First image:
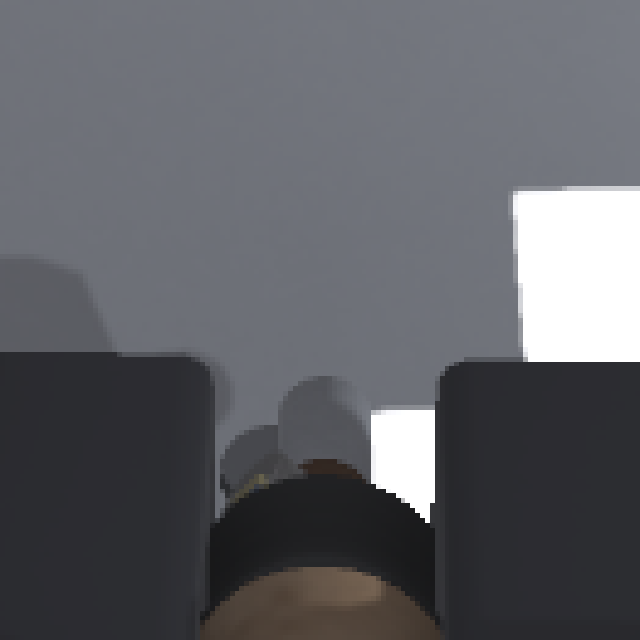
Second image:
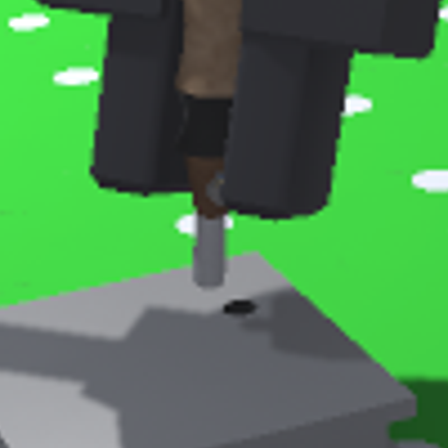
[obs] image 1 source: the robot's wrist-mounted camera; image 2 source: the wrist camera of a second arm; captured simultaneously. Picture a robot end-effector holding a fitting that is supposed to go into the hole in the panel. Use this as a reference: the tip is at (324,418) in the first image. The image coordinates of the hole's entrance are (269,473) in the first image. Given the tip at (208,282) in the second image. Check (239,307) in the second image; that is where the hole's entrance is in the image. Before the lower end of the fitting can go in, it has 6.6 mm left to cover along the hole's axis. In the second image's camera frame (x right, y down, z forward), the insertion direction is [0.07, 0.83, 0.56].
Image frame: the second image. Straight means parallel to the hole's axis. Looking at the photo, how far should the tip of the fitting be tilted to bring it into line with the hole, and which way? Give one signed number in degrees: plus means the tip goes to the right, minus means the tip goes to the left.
5°
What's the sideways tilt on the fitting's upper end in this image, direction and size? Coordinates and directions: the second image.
Right, 5°
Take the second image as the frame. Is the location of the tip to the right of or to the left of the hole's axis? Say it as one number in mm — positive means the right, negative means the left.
-4.8
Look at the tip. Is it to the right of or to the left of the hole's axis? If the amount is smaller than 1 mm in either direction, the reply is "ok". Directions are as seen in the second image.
Left
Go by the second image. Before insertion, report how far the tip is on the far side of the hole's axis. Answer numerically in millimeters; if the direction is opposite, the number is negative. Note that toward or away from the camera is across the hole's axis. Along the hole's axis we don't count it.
-3.9
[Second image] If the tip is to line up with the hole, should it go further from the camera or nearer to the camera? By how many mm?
3.9 mm further
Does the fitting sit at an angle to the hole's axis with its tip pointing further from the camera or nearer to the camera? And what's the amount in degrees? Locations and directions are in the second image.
1° nearer
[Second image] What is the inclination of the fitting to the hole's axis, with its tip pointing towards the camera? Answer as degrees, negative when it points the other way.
1
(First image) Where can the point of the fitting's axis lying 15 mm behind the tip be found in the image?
(322,531)
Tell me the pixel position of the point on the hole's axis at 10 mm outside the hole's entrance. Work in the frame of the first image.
(277,536)
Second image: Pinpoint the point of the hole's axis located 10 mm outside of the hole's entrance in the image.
(237,250)
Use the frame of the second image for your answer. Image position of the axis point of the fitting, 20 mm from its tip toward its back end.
(212,161)
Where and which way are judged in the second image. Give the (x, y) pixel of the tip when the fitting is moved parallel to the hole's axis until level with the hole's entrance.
(210,319)
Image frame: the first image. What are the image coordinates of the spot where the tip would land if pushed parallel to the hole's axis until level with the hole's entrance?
(318,381)
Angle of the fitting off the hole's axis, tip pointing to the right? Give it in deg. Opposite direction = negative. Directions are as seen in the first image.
4
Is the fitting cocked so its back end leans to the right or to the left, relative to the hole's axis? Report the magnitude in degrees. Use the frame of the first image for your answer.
4° left
